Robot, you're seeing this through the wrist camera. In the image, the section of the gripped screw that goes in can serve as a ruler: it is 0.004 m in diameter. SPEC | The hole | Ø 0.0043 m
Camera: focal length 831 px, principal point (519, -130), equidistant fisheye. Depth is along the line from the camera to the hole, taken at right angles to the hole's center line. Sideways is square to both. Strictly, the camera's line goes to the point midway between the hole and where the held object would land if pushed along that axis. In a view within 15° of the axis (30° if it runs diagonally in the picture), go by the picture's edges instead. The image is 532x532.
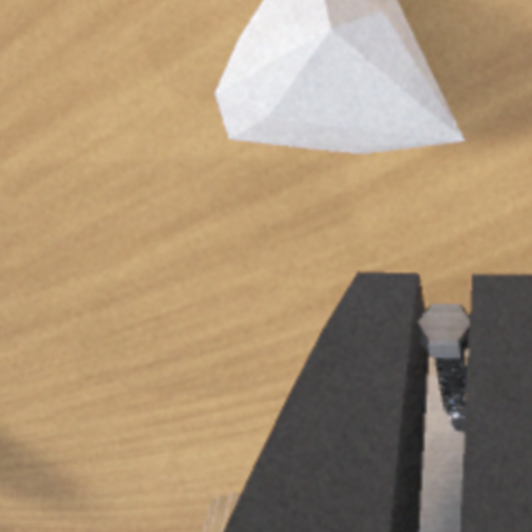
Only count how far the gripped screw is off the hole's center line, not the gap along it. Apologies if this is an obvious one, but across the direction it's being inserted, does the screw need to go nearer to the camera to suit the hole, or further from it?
further
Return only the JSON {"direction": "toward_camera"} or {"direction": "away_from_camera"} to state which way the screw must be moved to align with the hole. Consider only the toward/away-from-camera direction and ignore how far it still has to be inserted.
{"direction": "away_from_camera"}
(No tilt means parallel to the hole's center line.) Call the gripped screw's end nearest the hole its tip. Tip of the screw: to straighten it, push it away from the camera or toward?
Toward
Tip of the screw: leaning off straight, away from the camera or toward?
Away
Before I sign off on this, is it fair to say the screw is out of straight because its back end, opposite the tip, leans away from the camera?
No
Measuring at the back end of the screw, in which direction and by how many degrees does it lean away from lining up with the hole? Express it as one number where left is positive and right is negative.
-7°
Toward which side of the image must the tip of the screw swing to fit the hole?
Right
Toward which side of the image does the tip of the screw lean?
Left
